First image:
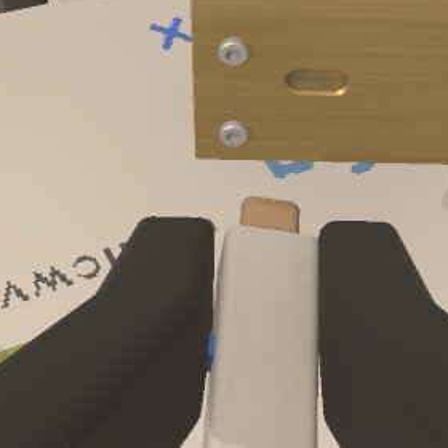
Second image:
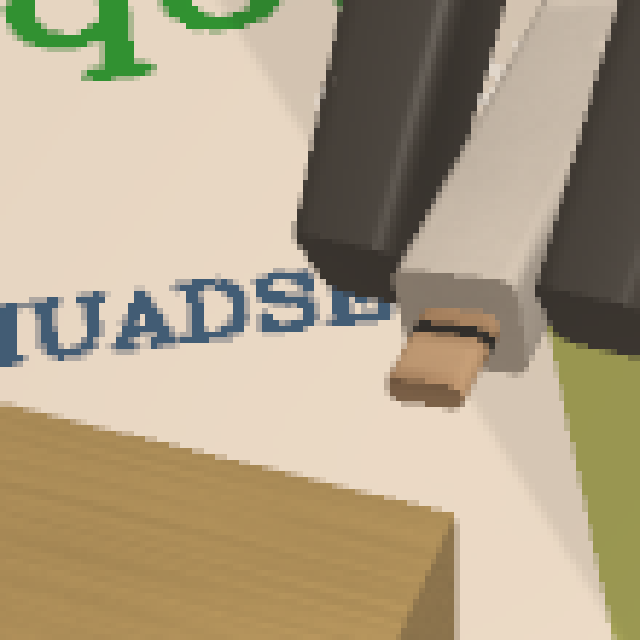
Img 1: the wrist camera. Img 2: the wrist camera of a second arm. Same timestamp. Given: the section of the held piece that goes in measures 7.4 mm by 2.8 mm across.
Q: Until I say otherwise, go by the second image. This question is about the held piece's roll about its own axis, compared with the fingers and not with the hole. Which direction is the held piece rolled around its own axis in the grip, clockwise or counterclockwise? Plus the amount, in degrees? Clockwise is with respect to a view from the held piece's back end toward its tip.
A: 9° clockwise
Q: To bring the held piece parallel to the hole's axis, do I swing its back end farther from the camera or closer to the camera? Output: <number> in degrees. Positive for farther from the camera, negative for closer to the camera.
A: 0
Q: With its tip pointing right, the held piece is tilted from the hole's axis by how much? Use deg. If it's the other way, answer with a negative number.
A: -1
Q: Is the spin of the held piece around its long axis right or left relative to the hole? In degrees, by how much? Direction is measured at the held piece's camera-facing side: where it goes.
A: 9° left
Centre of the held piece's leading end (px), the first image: [270, 206]
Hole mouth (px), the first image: [316, 82]
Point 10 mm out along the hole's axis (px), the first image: [317, 132]
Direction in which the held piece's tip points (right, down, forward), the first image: [0.06, -0.62, 0.78]
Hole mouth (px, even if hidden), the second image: [259, 562]
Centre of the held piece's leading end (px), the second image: [424, 394]
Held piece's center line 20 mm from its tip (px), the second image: [505, 236]
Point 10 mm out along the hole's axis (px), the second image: [304, 473]
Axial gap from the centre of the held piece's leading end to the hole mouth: 22.5 mm
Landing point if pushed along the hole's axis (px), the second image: [329, 590]
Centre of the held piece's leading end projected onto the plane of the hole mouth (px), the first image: [272, 88]
